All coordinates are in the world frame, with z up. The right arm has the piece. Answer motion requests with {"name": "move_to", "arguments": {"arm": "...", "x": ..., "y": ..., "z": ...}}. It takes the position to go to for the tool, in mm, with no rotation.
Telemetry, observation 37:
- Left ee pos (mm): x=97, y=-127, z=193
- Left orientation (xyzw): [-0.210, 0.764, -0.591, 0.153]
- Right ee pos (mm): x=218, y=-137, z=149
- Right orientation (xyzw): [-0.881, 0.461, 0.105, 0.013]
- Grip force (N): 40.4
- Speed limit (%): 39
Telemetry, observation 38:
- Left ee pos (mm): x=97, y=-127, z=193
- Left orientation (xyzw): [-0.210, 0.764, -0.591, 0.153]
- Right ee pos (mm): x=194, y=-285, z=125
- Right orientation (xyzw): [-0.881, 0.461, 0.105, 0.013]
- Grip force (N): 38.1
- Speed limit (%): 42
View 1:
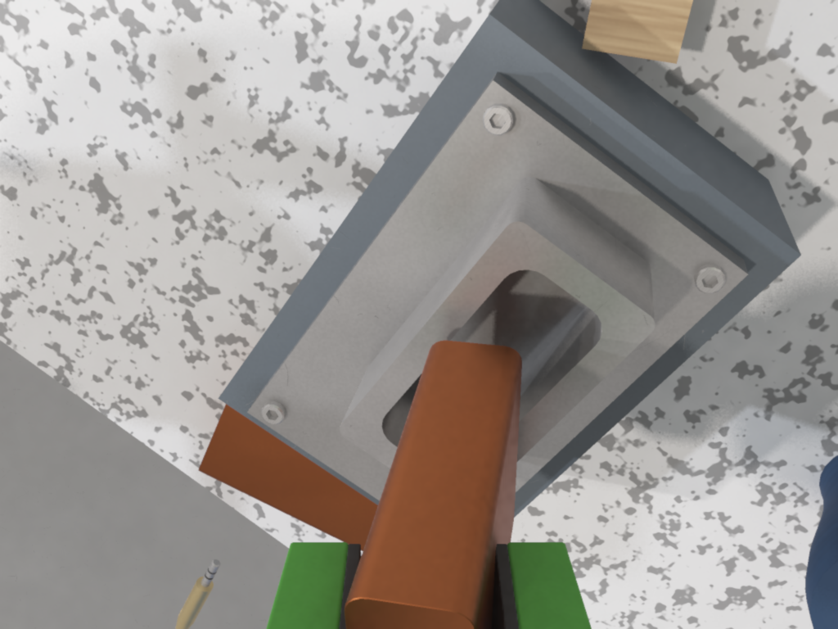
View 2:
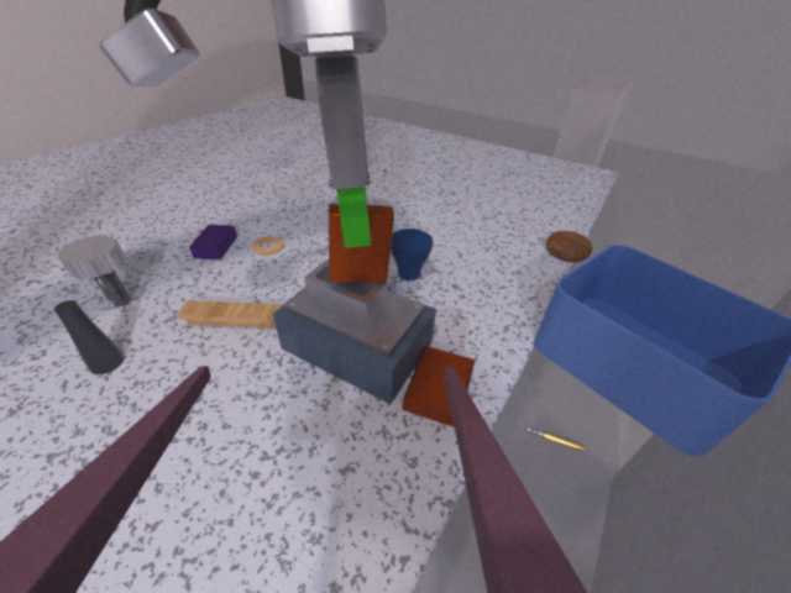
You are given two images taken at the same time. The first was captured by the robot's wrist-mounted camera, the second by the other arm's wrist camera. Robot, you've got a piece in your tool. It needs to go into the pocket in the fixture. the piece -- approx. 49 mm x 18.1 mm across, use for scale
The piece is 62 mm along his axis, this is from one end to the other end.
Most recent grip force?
38.1 N

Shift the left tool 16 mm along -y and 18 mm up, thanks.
{"name": "move_to", "arguments": {"arm": "left", "x": 97, "y": -143, "z": 211}}
